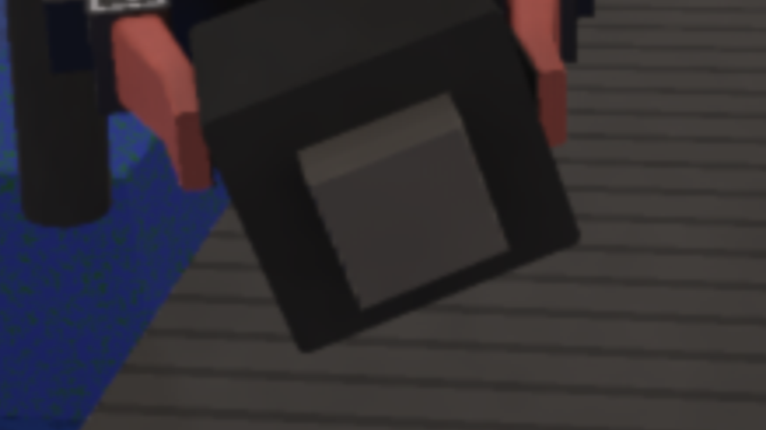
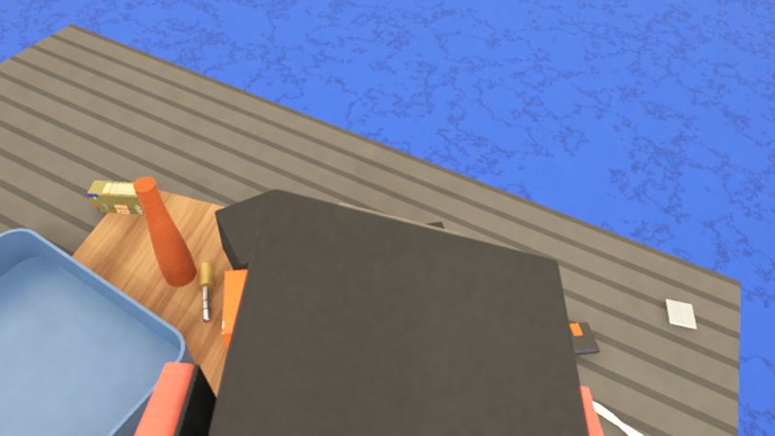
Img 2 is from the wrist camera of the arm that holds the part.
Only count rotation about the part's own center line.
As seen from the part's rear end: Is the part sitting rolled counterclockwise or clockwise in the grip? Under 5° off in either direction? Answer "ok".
clockwise
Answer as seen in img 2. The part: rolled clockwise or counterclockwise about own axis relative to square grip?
clockwise
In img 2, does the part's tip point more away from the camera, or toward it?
away
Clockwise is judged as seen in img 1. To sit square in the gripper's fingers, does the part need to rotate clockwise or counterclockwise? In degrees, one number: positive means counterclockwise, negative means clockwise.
-17
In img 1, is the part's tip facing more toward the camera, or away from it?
toward
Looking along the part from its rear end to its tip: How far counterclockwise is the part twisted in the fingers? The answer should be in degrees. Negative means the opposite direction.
-17
